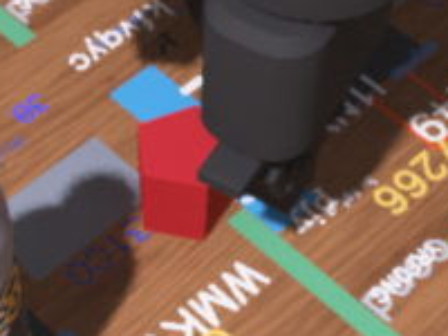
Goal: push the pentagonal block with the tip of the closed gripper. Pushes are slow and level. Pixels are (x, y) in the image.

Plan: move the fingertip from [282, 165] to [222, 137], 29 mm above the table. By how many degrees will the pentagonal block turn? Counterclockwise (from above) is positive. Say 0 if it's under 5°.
23

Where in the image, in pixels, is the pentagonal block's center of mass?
[184, 175]

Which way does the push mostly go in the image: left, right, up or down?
left
